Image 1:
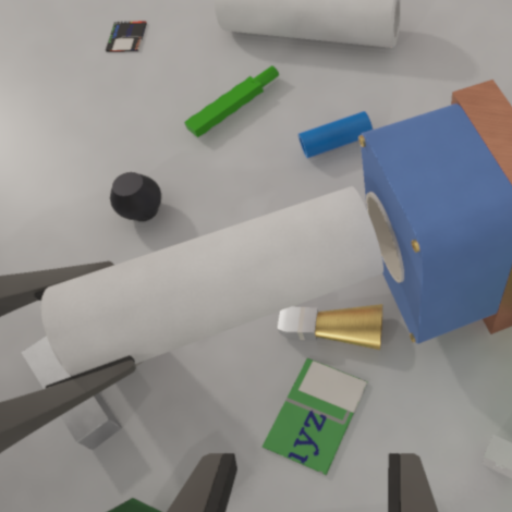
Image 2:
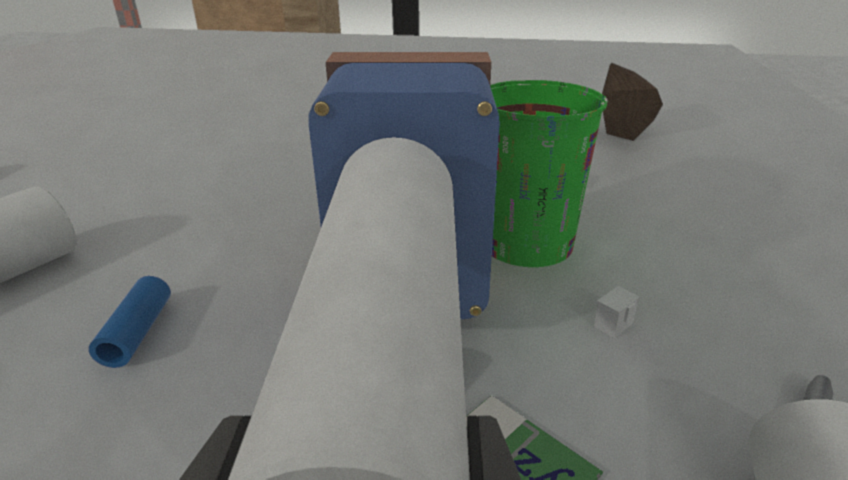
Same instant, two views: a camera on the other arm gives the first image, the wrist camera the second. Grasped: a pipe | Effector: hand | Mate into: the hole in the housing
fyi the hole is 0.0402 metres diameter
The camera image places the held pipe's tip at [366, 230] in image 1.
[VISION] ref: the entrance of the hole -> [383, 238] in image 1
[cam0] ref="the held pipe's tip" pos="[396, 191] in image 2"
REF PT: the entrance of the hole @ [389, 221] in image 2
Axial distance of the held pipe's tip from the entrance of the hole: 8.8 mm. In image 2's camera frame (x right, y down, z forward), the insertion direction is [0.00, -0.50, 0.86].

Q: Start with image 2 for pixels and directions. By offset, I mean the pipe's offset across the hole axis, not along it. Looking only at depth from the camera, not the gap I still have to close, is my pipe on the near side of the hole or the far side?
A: It's on the near side.
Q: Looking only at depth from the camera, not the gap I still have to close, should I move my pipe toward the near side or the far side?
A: Toward the far side.
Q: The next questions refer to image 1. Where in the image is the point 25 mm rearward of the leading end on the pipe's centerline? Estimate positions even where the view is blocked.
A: [311, 249]
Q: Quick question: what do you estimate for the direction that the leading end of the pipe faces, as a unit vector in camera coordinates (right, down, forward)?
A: [0.92, -0.33, 0.18]
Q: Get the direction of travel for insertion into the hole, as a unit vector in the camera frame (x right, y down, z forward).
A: [0.92, -0.33, 0.18]
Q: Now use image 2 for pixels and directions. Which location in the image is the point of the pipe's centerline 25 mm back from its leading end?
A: [391, 226]
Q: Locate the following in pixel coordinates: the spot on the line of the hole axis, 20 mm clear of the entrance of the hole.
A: [385, 248]
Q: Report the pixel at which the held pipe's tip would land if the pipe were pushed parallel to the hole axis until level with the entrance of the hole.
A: [397, 181]
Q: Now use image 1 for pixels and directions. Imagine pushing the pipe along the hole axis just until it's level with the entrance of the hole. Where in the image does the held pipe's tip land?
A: [385, 223]
